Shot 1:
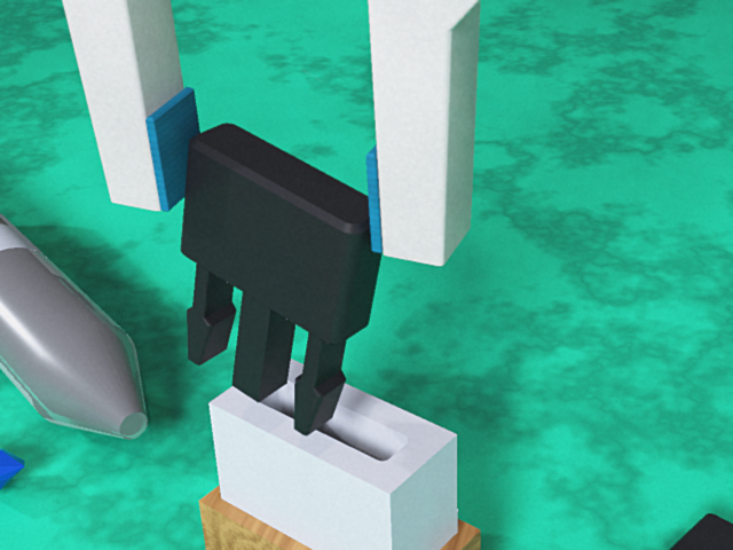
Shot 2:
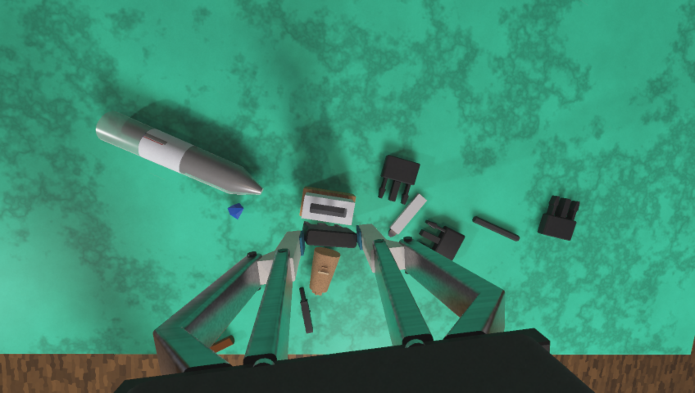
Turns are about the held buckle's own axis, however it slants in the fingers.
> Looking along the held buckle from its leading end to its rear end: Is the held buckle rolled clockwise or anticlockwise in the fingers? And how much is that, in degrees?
13 degrees anticlockwise
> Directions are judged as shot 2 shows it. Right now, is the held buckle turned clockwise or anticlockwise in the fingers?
Clockwise
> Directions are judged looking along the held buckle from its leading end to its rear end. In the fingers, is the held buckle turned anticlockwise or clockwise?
Anticlockwise
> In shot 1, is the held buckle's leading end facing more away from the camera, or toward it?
Away
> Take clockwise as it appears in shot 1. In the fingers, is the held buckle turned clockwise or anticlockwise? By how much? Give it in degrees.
13 degrees clockwise
